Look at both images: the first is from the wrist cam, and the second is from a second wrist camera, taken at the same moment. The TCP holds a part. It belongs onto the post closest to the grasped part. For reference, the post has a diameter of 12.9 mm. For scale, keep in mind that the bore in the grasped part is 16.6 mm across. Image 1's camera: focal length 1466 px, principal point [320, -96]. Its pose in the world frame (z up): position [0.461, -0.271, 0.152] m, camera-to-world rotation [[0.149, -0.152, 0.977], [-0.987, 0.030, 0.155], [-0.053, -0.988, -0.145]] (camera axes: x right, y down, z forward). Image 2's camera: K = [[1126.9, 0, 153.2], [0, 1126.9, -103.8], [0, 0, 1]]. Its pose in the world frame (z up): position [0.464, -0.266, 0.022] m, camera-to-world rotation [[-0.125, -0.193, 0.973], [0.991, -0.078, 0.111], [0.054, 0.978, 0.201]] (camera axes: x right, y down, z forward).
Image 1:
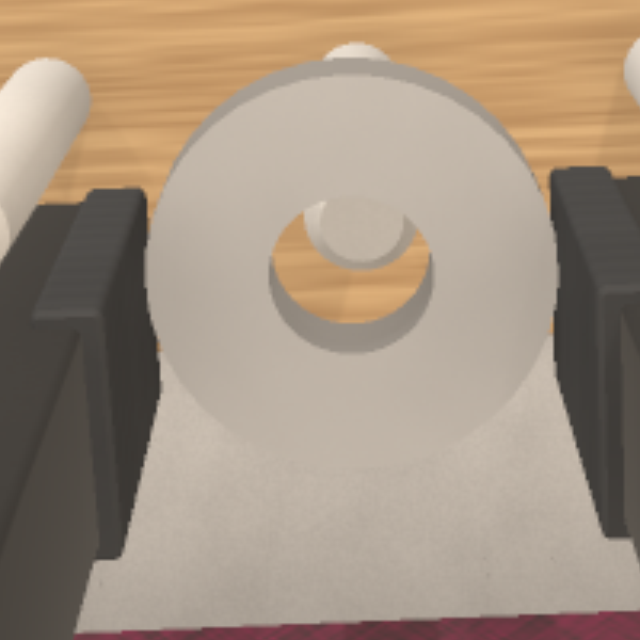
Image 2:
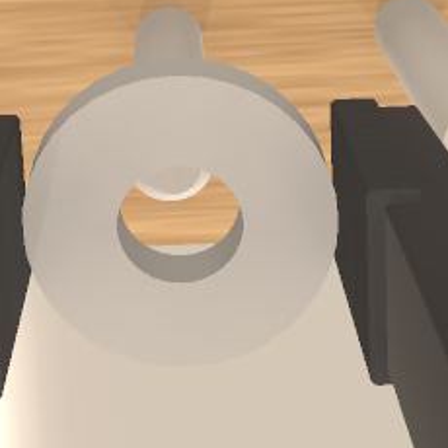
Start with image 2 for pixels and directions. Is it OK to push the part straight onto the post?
Yes. It's lined up and straight, so push it straight on.
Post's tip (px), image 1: [361, 222]
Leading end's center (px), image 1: [350, 248]
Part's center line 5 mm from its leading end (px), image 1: [351, 267]
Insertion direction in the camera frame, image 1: [0.01, -0.15, 0.99]
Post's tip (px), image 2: [169, 165]
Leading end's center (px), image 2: [179, 199]
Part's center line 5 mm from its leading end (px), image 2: [179, 217]
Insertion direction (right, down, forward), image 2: [0.01, -0.20, 0.98]
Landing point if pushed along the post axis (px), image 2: [178, 169]
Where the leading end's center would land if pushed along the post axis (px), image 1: [350, 216]
